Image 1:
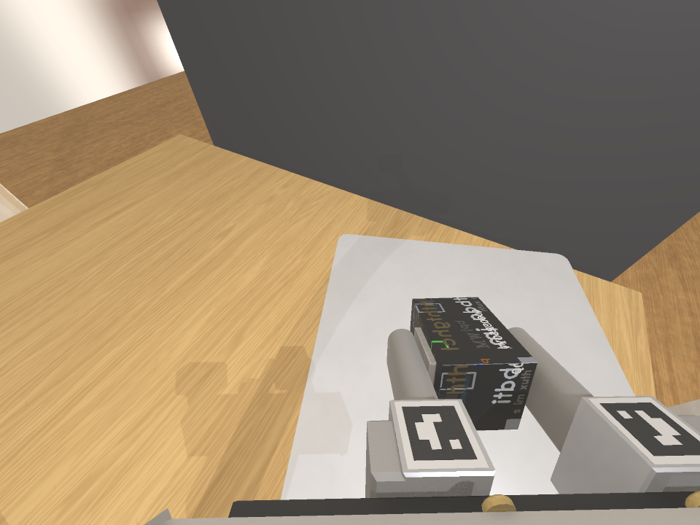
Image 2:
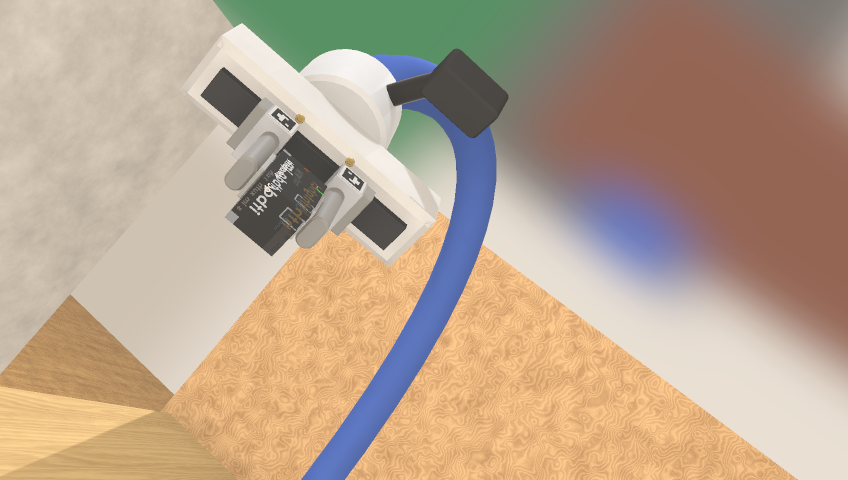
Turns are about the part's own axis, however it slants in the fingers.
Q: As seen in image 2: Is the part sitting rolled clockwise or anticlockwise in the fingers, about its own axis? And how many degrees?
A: clockwise, 1°

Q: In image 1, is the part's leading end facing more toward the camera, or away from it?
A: away
